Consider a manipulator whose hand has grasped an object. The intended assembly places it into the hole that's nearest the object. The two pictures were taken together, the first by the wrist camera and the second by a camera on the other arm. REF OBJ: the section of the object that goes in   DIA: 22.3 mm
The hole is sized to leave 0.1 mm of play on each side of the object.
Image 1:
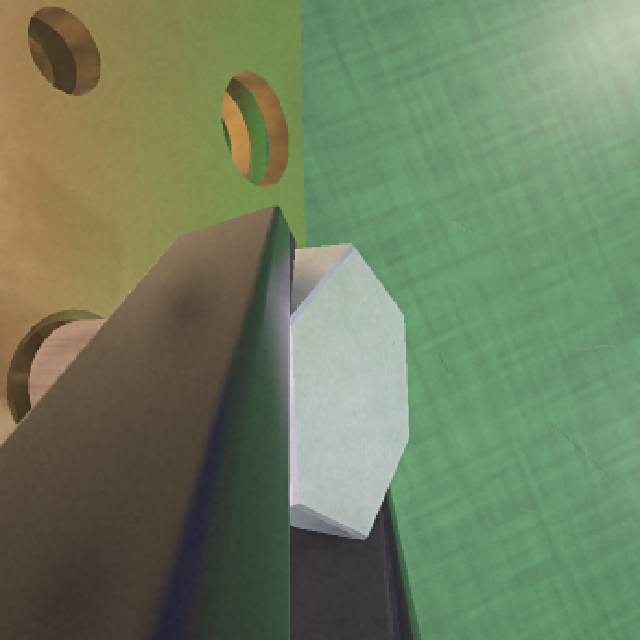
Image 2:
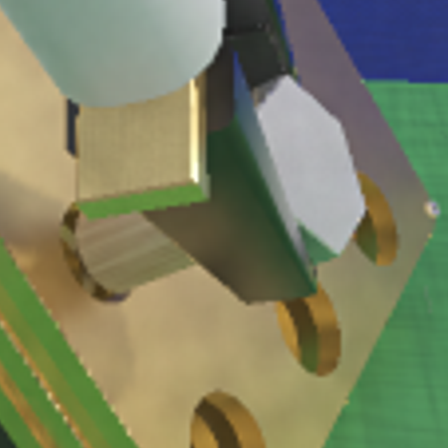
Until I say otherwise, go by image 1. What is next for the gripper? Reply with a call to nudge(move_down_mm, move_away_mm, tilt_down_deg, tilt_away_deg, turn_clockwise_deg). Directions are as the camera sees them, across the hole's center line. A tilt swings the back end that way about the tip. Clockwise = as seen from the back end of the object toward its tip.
nudge(0.0, 0.0, 1, 0, 0)
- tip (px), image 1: (84, 380)
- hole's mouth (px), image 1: (74, 380)
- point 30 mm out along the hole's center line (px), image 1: (197, 388)
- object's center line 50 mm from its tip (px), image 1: (320, 389)
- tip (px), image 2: (108, 247)
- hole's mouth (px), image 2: (99, 250)
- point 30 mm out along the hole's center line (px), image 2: (199, 210)
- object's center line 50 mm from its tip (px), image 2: (287, 173)
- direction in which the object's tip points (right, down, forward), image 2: [-0.68, 0.29, 0.67]
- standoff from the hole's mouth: 2.6 mm
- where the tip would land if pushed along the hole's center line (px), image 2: (100, 250)
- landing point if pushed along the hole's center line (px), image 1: (74, 379)
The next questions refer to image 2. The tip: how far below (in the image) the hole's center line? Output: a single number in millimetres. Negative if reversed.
0.0
